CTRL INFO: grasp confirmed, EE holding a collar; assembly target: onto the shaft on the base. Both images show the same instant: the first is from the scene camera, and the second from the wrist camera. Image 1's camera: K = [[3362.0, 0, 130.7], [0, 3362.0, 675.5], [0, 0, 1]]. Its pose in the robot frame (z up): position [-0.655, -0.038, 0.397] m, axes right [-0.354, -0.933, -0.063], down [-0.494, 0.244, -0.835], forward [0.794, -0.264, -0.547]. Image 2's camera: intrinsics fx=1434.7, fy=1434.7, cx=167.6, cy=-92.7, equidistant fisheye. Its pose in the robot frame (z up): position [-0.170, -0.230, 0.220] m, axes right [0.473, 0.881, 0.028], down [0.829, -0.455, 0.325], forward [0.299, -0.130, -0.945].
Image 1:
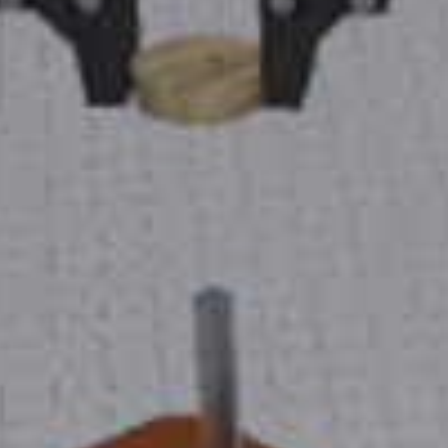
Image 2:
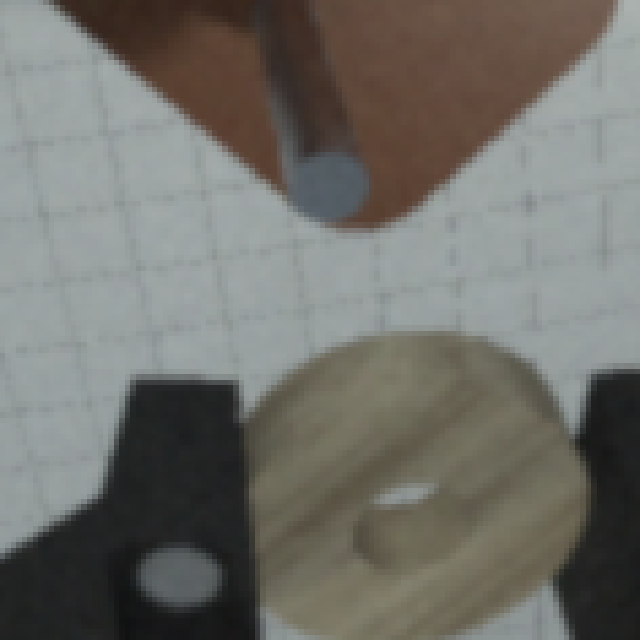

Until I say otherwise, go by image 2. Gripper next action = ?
It's lined up and straight, so slide it straight on.
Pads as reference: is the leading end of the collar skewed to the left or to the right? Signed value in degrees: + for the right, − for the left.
0
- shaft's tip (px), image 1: (213, 296)
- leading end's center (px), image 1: (202, 98)
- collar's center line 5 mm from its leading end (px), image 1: (200, 73)
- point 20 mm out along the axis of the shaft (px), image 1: (208, 204)
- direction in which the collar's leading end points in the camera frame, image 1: [0.06, 0.83, 0.55]
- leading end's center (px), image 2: (397, 463)
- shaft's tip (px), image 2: (328, 188)
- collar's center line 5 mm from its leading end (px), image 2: (408, 507)
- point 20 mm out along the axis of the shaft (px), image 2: (356, 299)
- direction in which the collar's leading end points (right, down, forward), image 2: [-0.02, -0.32, 0.95]
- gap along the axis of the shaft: 42 mm
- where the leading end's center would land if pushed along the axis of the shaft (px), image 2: (328, 189)
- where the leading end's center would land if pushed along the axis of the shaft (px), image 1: (213, 296)
